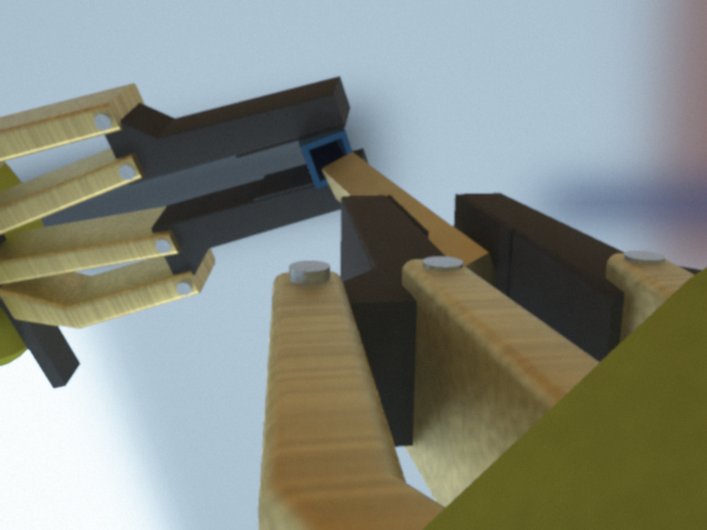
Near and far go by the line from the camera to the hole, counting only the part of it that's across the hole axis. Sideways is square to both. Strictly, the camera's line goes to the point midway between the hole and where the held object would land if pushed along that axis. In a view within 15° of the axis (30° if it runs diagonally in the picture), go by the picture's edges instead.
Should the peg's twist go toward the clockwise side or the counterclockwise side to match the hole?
clockwise

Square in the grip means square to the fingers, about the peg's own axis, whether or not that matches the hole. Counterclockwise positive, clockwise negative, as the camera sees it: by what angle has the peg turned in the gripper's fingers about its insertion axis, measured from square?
25.8°

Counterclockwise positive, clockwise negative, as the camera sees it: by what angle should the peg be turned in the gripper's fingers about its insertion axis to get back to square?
-25.8°

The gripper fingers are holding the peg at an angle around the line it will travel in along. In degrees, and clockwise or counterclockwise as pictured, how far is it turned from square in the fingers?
25.8 degrees, counterclockwise

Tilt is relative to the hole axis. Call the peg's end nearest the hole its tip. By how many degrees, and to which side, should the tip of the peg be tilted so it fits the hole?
7.9° to the right

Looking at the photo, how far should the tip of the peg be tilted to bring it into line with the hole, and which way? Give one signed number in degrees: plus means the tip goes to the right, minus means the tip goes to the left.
7.9°

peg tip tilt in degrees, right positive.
-7.9

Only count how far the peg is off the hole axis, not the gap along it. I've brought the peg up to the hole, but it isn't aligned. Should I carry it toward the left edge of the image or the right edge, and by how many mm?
The left edge, 1.2 mm

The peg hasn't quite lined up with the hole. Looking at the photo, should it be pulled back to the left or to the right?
It should be pulled back to the left.

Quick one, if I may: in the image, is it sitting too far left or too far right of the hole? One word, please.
right
